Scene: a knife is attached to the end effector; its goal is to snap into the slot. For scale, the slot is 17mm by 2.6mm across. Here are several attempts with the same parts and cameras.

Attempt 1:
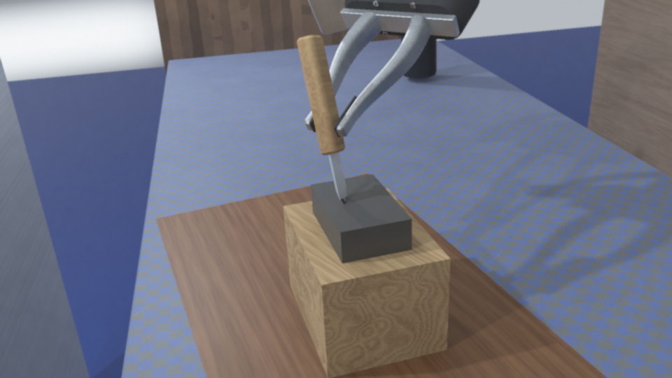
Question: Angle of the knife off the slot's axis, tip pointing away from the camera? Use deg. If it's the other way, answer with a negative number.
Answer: -18
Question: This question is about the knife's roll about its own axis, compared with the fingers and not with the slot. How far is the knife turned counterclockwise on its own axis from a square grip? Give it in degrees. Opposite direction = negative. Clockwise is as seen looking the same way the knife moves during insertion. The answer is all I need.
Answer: 12
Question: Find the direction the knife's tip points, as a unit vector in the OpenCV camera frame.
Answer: [0.21, 0.97, 0.12]
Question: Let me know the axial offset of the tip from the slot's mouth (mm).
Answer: 1.6 mm

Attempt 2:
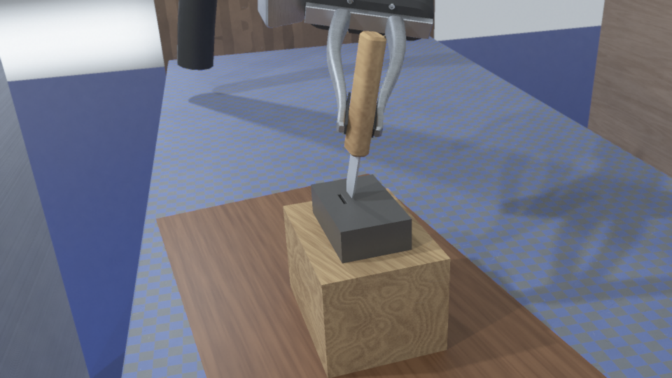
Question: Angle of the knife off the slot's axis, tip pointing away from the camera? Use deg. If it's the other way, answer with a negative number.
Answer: 0
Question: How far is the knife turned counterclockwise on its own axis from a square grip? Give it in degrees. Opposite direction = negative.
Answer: 19
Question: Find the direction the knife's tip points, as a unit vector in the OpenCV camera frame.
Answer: [-0.12, 0.90, 0.42]
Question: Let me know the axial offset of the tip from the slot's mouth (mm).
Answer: 2.4 mm

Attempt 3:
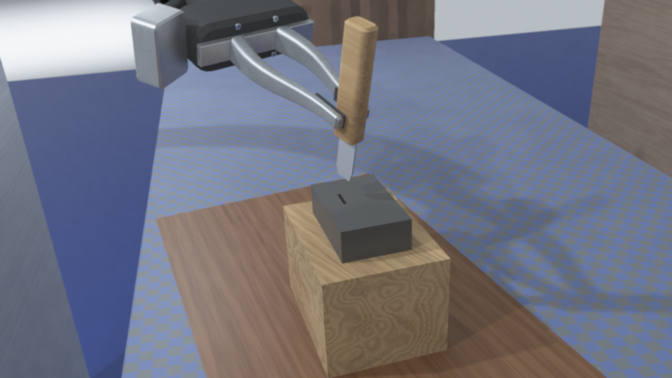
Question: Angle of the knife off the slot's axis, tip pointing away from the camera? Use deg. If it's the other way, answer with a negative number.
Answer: 12
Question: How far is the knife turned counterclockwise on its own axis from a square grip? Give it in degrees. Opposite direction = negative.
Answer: 6
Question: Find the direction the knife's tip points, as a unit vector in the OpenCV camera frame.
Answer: [-0.09, 0.80, 0.60]
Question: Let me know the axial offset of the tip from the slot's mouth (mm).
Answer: 17.1 mm

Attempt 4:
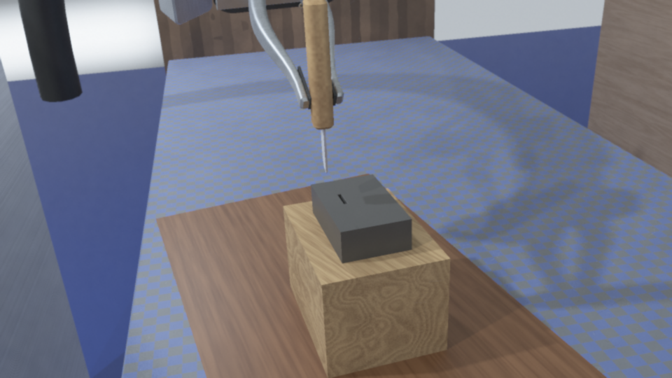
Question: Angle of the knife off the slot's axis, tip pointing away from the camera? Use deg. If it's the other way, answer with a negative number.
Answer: 0
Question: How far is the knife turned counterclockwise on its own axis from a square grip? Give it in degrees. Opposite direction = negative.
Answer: -8
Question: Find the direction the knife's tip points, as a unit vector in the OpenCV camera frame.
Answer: [0.05, 0.90, 0.43]
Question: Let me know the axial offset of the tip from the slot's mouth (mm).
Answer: 26.7 mm

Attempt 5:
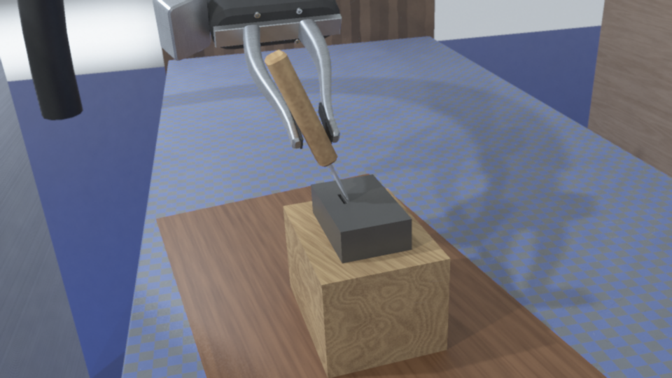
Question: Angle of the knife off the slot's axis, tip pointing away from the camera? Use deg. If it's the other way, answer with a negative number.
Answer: 4
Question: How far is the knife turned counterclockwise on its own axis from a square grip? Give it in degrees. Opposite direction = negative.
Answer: 0
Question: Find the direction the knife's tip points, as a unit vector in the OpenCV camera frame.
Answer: [0.41, 0.79, 0.45]
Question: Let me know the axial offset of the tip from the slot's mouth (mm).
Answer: 0.5 mm

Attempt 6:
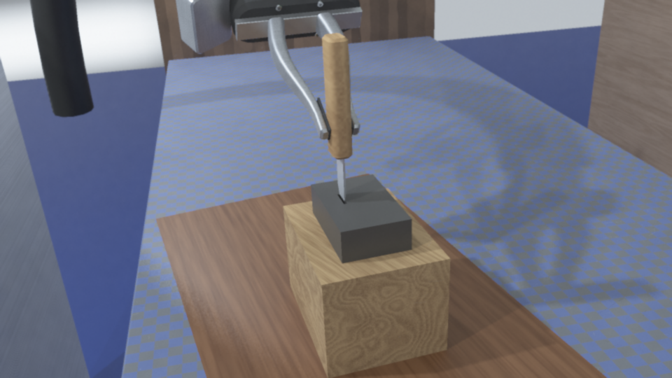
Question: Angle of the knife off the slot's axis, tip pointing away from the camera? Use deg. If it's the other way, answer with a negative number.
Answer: 0
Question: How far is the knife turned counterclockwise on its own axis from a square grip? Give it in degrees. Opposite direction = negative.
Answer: 0
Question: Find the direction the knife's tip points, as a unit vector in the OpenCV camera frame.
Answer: [0.05, 0.90, 0.43]
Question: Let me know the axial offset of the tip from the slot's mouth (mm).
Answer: 1.3 mm

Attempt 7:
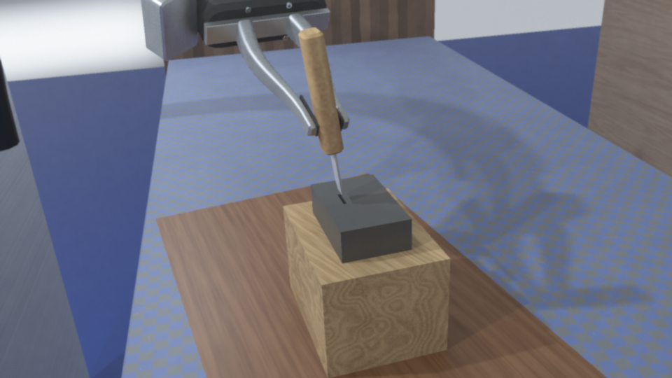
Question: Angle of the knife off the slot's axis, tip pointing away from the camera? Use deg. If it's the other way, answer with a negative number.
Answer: 2
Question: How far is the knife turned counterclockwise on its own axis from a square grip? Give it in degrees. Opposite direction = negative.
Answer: -12
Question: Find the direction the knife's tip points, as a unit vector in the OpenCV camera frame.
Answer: [0.17, 0.87, 0.46]
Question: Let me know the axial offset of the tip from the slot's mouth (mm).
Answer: 7.7 mm

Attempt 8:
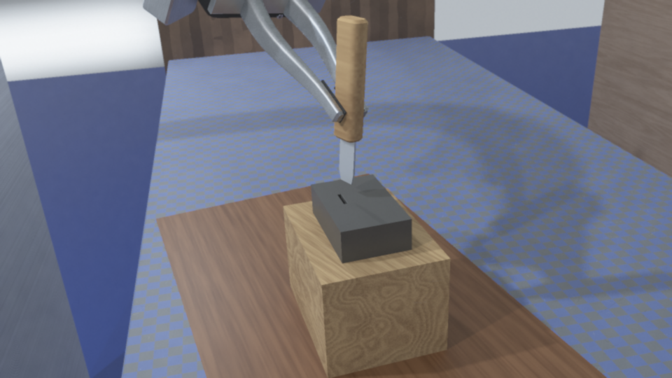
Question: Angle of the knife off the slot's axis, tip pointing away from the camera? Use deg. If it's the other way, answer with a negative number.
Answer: -1
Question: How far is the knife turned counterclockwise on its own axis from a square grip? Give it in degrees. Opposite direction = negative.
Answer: -2
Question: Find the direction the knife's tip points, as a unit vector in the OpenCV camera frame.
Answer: [-0.03, 0.91, 0.41]
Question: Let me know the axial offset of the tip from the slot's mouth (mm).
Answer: 11.5 mm
